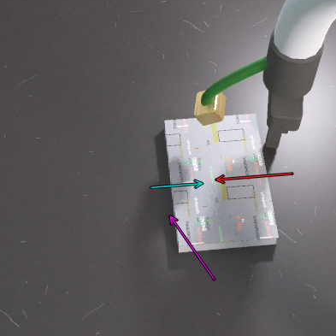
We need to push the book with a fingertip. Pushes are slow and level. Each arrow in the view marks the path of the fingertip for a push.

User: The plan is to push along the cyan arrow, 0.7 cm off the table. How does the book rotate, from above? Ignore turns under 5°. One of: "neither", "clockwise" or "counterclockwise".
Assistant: neither
